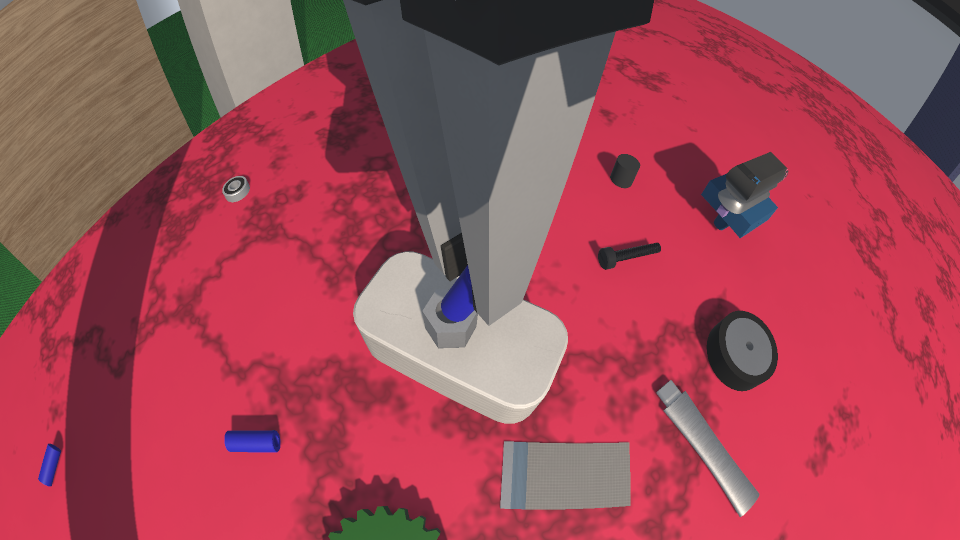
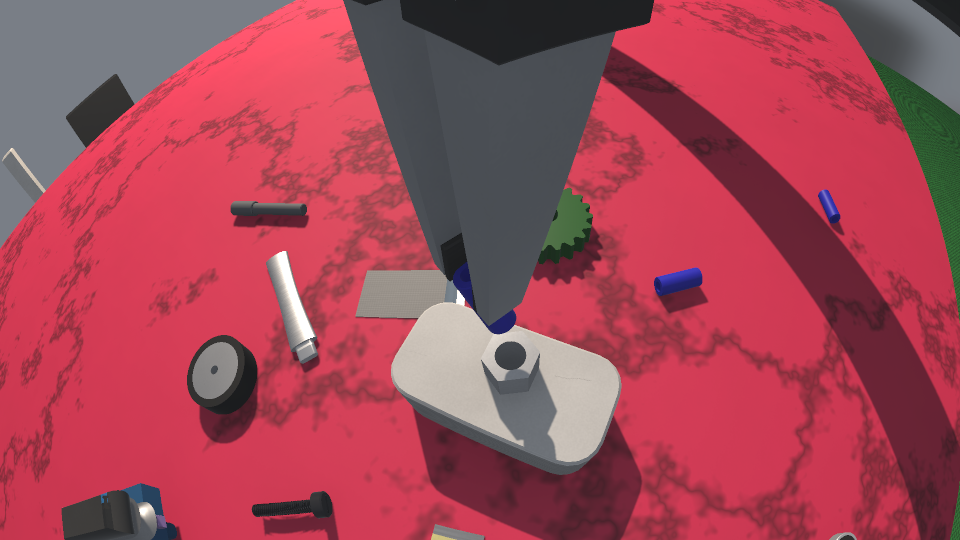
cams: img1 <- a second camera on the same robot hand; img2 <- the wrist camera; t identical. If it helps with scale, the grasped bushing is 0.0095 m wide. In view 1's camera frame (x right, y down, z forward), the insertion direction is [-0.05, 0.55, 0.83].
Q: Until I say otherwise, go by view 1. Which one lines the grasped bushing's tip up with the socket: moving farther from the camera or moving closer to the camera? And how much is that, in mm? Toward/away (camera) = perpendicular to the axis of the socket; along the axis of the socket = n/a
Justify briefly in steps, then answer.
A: View 1: bottom at (455, 307), socket at (450, 310)
View 2: bottom at (501, 320), socket at (510, 355)
Let g be the gap along the axis, d the offset away from view 1's camera, and s the offset to the right in view 1
s ≈ 1.8 mm
In view 1 it looks 0.9 mm out along the axis: 0.46 g + 0.89 d - 0.01 s = 0.9
In view 2 it looks 10.7 mm out along the axis: 0.4 g - 0.92 d + 0.02 s = 10.7
Solving: g = 13.3 mm, d = -5.8 mm
=> 5.8 mm farther
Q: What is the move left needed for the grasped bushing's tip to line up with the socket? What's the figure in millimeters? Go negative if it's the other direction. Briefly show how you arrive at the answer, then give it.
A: Bottom at (455, 307), socket at (450, 310)
Gap along the axis ≈ 13.4 mm
Pushed straight in, it lands at (455, 325)
Its miss has a component of 5.2 px right
Scale that way ≈ 2.94 px/mm
Offset = 5.2 / 2.94 = 1.8 mm
=> +1.8
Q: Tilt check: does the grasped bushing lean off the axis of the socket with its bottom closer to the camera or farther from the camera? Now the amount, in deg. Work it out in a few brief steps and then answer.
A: Bottom at (455, 307)
10 mm back along its center line: (466, 294)
If it were straight, that would be at (456, 291)
The difference has a component of 3.0 px closer to the camera
At about 3.04 px/mm, that's 3.0 / 3.04 = 1.0 mm
Its tail end leans asin(1.0 / 10) = 6° that way, so its bottom points farther from the camera
=> 6° farther
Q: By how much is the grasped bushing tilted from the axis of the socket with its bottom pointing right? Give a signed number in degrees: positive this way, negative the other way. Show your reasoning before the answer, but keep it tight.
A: Bottom at (455, 307)
10 mm back along its center line: (466, 294)
If it were straight, that would be at (456, 291)
The difference has a component of 10.3 px right
At about 3.5 px/mm, that's 10.3 / 3.5 = 2.9 mm
Its tail end leans asin(2.9 / 10) = 17° that way, so its bottom points left
=> -17
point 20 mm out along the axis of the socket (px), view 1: (450, 279)
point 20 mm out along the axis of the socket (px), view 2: (507, 327)
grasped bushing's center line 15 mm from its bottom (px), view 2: (481, 292)
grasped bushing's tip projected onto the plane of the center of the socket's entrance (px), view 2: (503, 339)
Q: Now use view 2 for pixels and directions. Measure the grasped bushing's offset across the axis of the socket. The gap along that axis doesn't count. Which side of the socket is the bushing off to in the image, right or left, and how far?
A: Left, 1.6 mm
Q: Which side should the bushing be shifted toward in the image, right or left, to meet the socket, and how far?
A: Right, 1.6 mm
